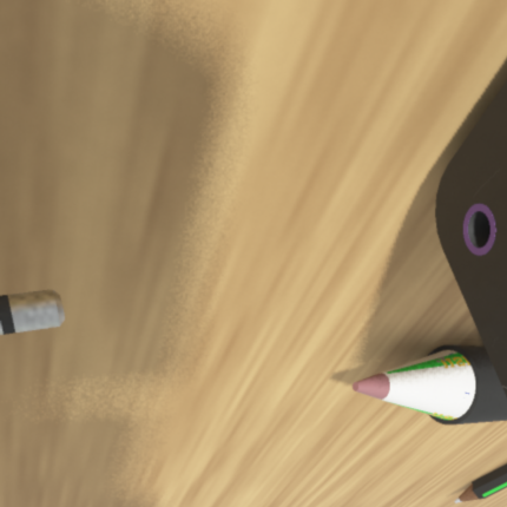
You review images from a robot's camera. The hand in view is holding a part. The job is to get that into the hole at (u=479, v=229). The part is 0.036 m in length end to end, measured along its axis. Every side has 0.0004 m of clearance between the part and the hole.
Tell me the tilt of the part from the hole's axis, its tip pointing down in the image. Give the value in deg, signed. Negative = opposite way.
-4

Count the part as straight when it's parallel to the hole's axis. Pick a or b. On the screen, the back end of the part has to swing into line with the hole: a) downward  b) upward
b

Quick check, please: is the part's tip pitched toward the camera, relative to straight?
Yes

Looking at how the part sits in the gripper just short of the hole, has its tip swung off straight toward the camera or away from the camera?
Its tip has swung 5° toward the camera.

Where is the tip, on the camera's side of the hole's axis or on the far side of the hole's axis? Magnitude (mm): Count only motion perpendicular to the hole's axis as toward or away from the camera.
Far side, 8 mm

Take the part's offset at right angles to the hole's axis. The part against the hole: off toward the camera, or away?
away

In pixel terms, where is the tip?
x=62, y=307

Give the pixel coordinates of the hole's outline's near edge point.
x=490, y=228

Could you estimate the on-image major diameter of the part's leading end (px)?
26 px

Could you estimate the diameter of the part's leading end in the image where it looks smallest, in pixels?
2 px

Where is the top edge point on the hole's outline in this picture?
x=478, y=211

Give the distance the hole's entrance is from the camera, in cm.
8.9 cm

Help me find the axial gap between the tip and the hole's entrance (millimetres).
44 mm

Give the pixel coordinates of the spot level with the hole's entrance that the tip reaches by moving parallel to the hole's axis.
x=443, y=277
